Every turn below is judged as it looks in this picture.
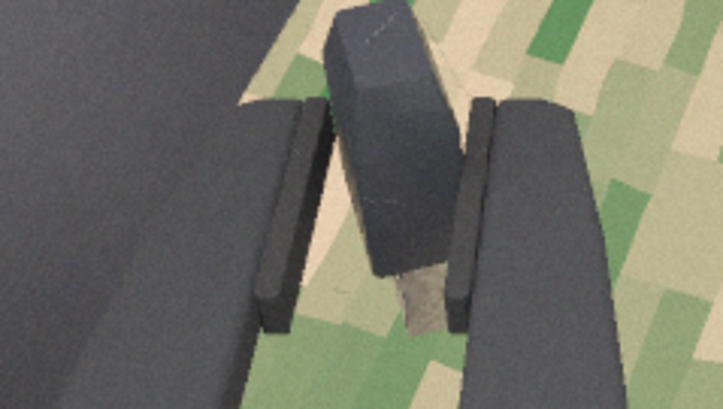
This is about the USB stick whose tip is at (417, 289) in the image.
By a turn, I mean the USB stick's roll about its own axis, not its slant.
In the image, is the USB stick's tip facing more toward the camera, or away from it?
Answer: Away
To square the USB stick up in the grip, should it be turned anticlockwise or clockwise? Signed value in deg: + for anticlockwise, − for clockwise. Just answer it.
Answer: -20
